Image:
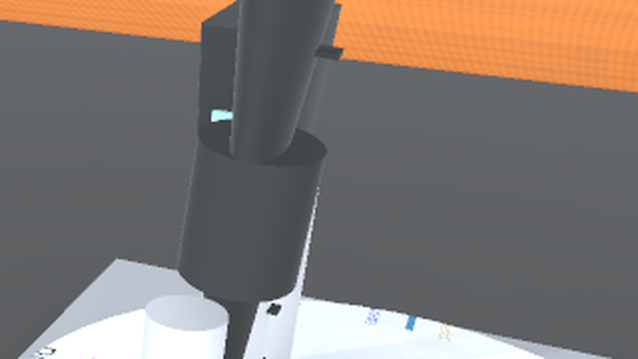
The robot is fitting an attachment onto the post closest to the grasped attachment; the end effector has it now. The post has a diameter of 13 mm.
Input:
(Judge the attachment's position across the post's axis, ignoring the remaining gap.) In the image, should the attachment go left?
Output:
Yes

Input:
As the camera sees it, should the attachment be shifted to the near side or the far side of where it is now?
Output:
the near side

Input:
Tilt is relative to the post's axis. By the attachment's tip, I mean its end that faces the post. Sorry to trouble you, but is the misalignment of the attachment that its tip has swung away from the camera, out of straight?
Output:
Yes

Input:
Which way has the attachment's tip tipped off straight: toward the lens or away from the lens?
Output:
Away from the lens, by 3.3°.

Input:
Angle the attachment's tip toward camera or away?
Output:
toward

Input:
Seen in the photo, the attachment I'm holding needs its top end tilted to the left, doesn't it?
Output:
Yes
